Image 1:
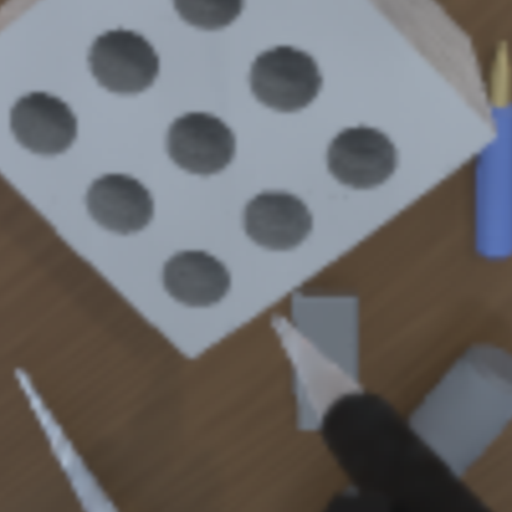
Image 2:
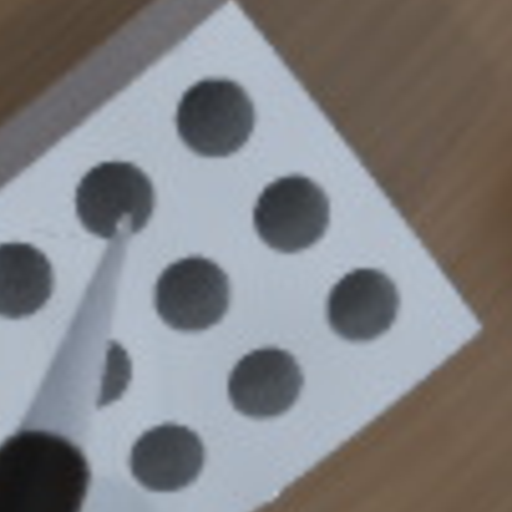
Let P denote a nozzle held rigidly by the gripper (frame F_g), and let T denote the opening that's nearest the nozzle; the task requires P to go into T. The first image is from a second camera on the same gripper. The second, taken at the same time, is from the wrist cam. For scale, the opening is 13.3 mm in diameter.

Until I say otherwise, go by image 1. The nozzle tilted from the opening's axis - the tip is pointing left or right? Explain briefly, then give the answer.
Tip at (277, 319)
50 mm back along its center line: (348, 412)
If it were straight, that would be at (262, 494)
The difference has a component of 77.5 px right
At about 7.52 px/mm, that's 77.5 / 7.52 = 10.3 mm
Its back end leans asin(10.3 / 50) = 12° that way, so its tip points left
Answer: Left

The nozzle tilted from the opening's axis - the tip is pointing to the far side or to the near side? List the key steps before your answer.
Tip at (277, 319)
50 mm back along its center line: (348, 412)
If it were straight, that would be at (262, 494)
The difference has a component of 76.8 px to the near side
At about 5.48 px/mm, that's 76.8 / 5.48 = 14.0 mm
Its back end leans asin(14.0 / 50) = 16° that way, so its tip points to the far side
Answer: Far side

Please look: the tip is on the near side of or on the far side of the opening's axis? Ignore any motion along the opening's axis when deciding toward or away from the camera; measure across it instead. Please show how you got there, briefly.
Image 1: tip at (277, 319), opening at (276, 221)
Image 2: tip at (127, 217), opening at (115, 200)
Let g be the gap along the axis, d the offset away from image 1's camera, and s the offset to the right in image 1
s ≈ 1.8 mm
In image 1 it looks 17.6 mm out along the axis: 0.45 g + 0.89 d - 0.01 s = 17.6
In image 2 it looks 2.9 mm out along the axis: 0.24 g - 0.84 d - 0.49 s = 2.9
Solving: g = 30.7 mm, d = 4.3 mm
Answer: Far side
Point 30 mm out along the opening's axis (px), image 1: (268, 297)
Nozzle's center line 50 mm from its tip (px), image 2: (53, 435)
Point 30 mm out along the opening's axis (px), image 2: (134, 248)
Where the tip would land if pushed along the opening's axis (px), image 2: (108, 173)
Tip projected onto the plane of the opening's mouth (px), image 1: (284, 241)
